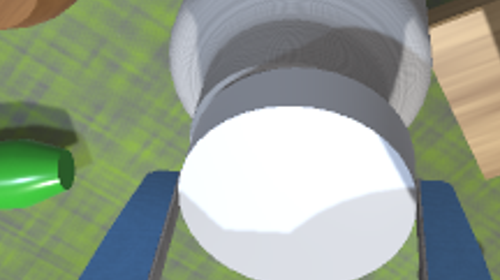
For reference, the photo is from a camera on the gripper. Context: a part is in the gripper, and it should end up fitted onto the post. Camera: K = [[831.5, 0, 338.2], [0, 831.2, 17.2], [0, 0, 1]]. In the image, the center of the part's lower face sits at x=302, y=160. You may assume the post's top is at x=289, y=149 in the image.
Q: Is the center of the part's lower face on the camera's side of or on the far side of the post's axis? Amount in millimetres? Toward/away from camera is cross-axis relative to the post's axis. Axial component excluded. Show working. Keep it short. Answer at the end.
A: Leading end at x=302, y=160, post at x=289, y=149
Gap along the axis ≈ 3.5 mm
Pushed straight on, it lands at x=304, y=149
Its miss has a component of 1.8 px towards the camera
Scale that way ≈ 3.77 px/mm
Offset = 1.8 / 3.77 = 0.5 mm
Final answer: 0.5 mm to the camera's side
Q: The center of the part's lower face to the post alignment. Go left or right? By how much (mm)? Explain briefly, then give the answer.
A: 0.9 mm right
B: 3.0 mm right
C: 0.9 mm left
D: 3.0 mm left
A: Leading end at x=302, y=160, post at x=289, y=149
Gap along the axis ≈ 3.5 mm
Pushed straight on, it lands at x=304, y=149
Its miss has a component of 14.6 px right
Scale that way ≈ 4.79 px/mm
Offset = 14.6 / 4.79 = 3.0 mm
Final answer: D
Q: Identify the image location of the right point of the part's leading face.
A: x=413, y=174
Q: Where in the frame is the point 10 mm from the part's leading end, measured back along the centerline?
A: x=298, y=193
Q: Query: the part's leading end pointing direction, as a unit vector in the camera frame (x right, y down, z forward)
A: [0.05, -0.50, 0.87]
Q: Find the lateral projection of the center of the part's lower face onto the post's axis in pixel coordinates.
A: x=287, y=160
